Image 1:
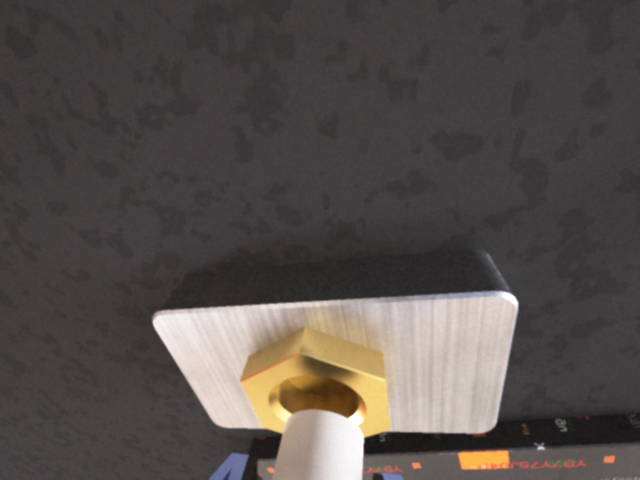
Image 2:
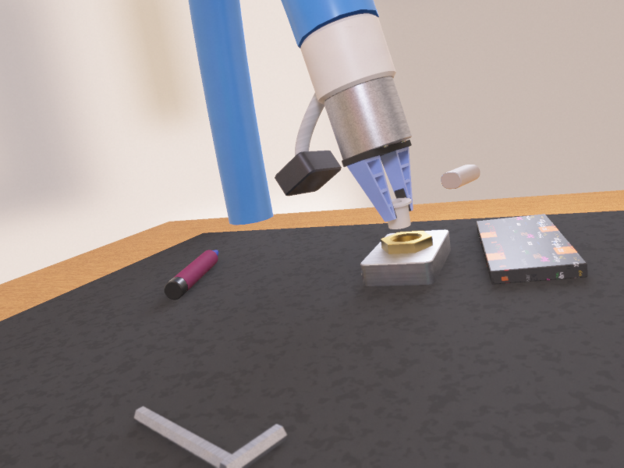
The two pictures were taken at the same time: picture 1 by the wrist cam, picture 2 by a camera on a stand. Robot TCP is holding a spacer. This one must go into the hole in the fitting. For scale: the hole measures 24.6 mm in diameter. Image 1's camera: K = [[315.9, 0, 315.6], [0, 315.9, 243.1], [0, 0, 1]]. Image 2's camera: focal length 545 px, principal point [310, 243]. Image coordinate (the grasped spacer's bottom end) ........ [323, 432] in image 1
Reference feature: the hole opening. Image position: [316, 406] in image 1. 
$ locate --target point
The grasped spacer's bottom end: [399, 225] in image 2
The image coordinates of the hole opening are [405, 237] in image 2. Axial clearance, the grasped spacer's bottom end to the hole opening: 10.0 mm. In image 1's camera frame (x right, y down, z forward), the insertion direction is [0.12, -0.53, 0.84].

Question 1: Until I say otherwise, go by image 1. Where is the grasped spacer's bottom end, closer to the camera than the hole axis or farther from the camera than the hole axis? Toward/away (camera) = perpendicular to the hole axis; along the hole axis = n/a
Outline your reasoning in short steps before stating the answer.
Image 1: leading end at [323, 432], hole at [316, 406]
Image 2: leading end at [399, 225], hole at [405, 237]
Let g be the gap along the axis, d the offset away from image 1's camera, and s the offset to the right in image 1
s ≈ 2.6 mm
In image 1 it looks 5.5 mm out along the axis: 0.86 g + 0.5 d - 0.01 s = 5.5
In image 2 it looks -4.1 mm across the axis (right is positive): 0.89 d + 0.46 s = -4.1
Solving: g = 9.9 mm, d = -6.0 mm
Answer: Closer
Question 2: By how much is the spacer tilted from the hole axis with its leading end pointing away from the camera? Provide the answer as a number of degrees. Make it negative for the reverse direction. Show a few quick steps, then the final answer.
If it were straight, the spacer would be seen about 63° from end-on
It's seen about 63° from end-on
Its rear end leans 63 - 63 = 0°
Answer: 0
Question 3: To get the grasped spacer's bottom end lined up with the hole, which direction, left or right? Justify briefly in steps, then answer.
Leading end at [323, 432], hole at [316, 406]
Gap along the axis ≈ 10.0 mm
Pushed straight in, it lands at [327, 395]
Its miss has a component of 9.3 px right
Scale that way ≈ 3.53 px/mm
Offset = 9.3 / 3.53 = 2.6 mm
Answer: Left
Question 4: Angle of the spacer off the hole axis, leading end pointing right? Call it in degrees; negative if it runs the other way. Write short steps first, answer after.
Leading end at [323, 432]
10 mm back along its center line: [317, 478]
If it were straight, that would be at [319, 478]
The difference has a component of 2.2 px left
At about 4.46 px/mm, that's 2.2 / 4.46 = 0.5 mm
Its rear end leans asin(0.5 / 10) = 3° that way, so its leading end points right
Answer: +3
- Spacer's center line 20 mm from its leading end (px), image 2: [396, 204]
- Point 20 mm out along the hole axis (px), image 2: [403, 215]
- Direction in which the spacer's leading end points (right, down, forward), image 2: [0.19, 0.94, 0.27]
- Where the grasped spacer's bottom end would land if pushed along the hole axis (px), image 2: [401, 236]
